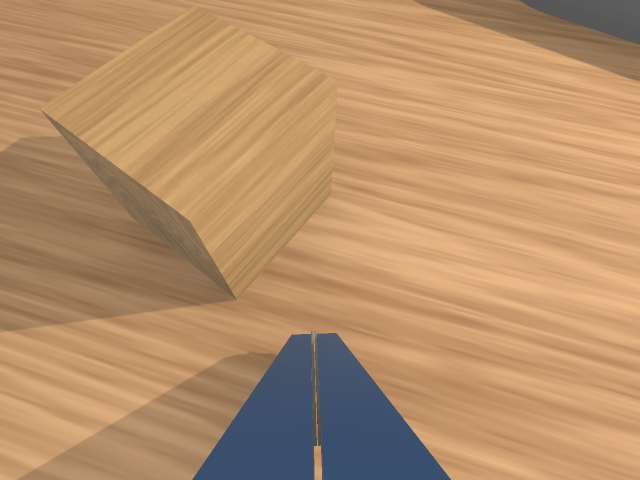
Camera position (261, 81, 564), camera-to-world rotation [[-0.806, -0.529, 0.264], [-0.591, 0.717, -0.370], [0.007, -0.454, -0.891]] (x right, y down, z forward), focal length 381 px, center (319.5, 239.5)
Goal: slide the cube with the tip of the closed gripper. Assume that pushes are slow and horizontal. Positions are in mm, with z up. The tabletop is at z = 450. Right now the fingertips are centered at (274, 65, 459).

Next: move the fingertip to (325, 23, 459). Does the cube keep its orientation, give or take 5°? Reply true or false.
false

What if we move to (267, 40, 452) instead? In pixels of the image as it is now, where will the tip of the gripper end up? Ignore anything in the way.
(381, 298)

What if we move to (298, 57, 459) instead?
(264, 276)
